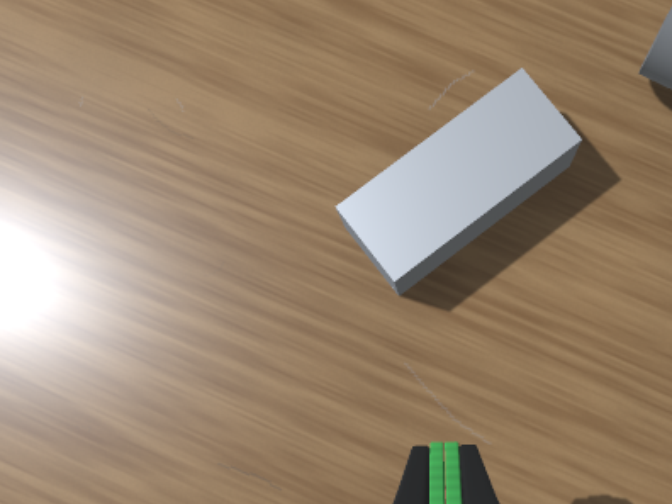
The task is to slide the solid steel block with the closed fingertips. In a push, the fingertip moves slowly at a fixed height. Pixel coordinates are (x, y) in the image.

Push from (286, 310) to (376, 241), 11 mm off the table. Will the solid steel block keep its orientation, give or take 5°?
Yes.
